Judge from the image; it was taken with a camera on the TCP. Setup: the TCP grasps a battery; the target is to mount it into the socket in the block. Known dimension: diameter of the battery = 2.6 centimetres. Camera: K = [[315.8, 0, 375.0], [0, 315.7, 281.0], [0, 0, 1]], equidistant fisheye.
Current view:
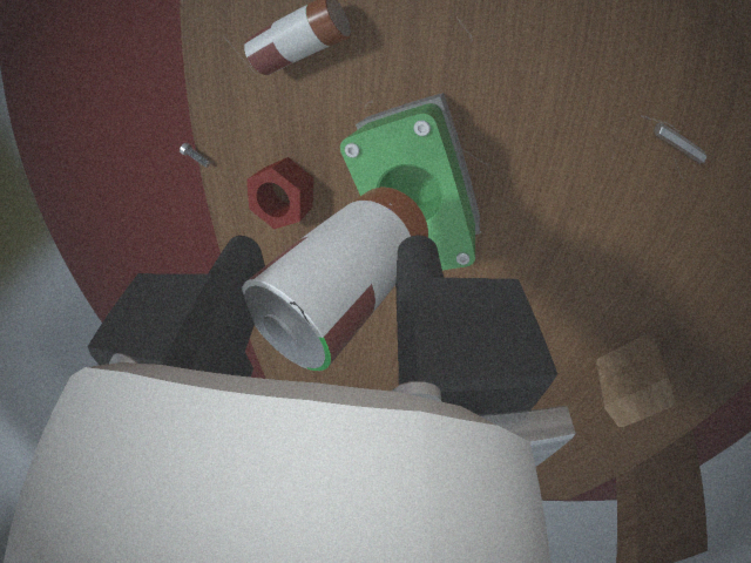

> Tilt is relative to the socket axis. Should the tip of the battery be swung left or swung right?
It should be swung left.

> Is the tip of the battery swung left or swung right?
It's swung right.

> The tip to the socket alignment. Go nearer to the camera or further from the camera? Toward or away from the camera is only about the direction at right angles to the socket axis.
Further

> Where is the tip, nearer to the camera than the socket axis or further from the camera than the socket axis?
Nearer

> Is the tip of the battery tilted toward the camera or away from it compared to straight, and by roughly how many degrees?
Toward the camera, 5°

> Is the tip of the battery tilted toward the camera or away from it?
toward

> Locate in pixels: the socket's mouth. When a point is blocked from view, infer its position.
[409, 196]

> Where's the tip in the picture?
[390, 225]

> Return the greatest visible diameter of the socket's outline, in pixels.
64 px

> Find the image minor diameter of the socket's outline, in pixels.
57 px

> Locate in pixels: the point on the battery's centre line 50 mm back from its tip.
[281, 329]

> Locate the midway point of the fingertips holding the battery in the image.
[329, 263]

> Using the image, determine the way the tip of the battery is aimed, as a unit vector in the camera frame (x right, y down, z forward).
[0.51, -0.57, 0.65]

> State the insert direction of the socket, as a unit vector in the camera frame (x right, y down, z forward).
[0.26, -0.63, 0.73]

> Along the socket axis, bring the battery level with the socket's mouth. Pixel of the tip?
[409, 183]
